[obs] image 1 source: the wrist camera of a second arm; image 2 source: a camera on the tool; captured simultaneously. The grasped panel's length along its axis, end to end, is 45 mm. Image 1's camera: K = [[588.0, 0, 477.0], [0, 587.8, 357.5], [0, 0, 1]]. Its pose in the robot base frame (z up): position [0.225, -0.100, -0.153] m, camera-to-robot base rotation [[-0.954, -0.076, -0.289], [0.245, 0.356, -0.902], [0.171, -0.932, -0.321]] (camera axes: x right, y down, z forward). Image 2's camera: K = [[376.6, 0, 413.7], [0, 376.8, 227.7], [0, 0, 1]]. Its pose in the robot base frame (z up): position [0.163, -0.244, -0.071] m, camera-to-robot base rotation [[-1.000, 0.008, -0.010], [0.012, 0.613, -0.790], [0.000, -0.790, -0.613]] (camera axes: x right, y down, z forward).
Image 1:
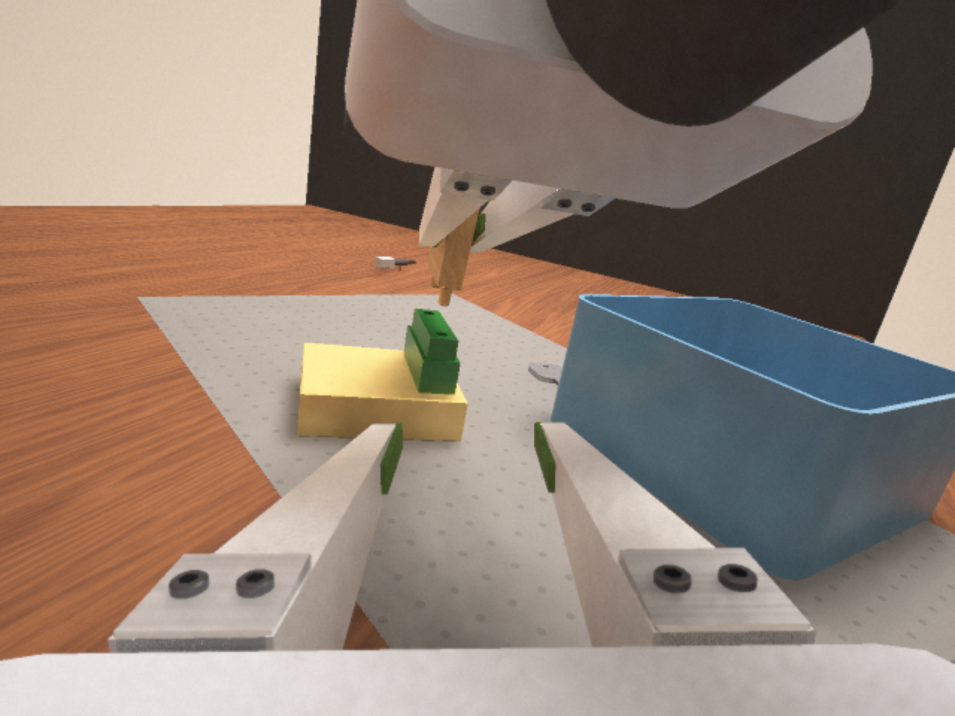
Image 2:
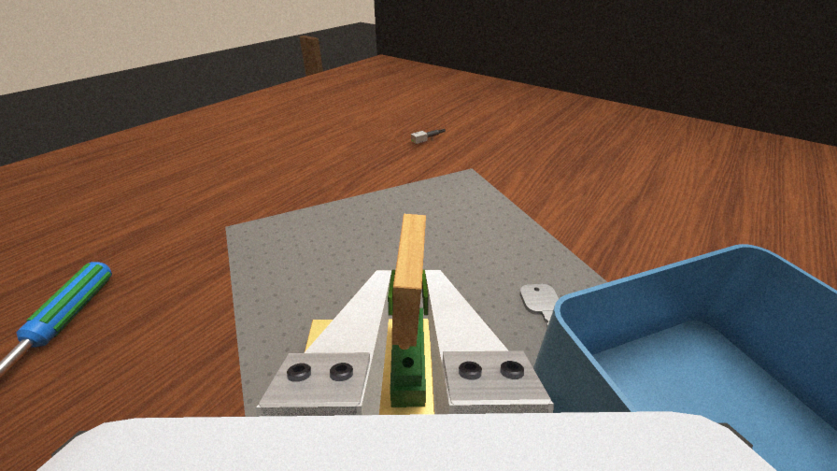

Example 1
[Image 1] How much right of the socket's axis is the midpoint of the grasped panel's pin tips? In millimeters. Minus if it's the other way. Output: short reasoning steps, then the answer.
Leading end at (438, 295), socket at (435, 322)
Gap along the axis ≈ 13.4 mm
Pushed straight in, it lands at (434, 322)
Its miss has a component of 0.4 px left
Scale that way ≈ 2.11 px/mm
Offset = 0.4 / 2.11 = 0.2 mm
Answer: -0.2
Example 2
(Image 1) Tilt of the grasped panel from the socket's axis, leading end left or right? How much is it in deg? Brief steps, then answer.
Leading end at (438, 295)
30 mm back along its center line: (452, 232)
If it were straight, that would be at (448, 231)
The difference has a component of 3.4 px right
At about 2.22 px/mm, that's 3.4 / 2.22 = 1.5 mm
Its back end leans asin(1.5 / 30) = 3° that way, so its leading end points left
Answer: 3° left
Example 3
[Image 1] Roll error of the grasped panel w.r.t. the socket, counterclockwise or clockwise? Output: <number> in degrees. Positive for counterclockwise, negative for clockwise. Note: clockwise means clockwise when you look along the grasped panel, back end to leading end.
-4
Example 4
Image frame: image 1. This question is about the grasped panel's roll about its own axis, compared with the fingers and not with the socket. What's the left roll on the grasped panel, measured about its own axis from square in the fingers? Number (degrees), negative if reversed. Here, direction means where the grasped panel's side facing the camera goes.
4
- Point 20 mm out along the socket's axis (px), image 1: (441, 282)
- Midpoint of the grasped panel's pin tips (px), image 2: (407, 316)
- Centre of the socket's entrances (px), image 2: (407, 333)
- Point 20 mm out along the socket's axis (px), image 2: (407, 307)
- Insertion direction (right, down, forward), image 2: [0.00, 0.79, 0.61]
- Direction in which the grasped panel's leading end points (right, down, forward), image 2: [-0.05, 0.79, 0.62]
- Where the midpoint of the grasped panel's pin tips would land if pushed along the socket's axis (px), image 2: (407, 333)
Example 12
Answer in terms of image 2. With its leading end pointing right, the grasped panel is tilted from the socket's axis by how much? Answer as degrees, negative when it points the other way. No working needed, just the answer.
-3
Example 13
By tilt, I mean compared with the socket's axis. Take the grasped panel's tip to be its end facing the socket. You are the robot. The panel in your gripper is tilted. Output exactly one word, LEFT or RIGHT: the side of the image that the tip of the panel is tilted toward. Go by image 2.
LEFT
